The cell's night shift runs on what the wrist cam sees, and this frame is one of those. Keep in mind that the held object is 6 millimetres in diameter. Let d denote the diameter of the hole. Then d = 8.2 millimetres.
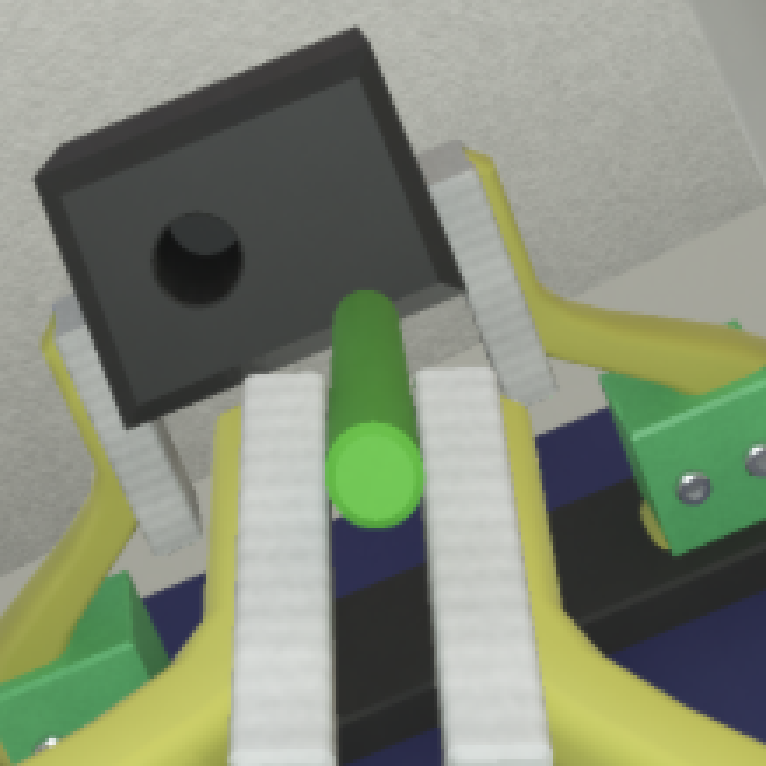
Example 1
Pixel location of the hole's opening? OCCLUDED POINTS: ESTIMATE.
(197, 260)
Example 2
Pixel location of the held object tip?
(366, 323)
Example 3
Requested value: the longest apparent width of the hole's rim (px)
90
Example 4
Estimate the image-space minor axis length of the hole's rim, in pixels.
86
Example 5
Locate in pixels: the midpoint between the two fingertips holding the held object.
(371, 409)
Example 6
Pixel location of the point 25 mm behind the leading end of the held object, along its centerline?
(369, 378)
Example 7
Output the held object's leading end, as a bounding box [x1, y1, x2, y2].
[340, 296, 392, 351]
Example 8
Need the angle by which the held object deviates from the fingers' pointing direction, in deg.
32
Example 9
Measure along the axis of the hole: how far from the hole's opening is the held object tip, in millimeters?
Unclear when looking along the axis: probably 0 to 14 mm. A side view would help.
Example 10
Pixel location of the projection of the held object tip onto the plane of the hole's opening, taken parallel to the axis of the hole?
(362, 308)
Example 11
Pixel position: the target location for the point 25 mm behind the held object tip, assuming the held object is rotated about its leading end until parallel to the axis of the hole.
(385, 401)
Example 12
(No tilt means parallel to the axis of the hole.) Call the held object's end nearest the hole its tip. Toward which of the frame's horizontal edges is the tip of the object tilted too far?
Toward the bottom edge
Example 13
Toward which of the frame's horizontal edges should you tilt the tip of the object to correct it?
Toward the top edge
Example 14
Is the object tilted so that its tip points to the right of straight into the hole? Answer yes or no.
yes
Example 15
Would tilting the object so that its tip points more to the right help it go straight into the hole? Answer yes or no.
no
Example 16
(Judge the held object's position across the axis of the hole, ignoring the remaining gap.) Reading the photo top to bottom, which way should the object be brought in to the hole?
Toward the top
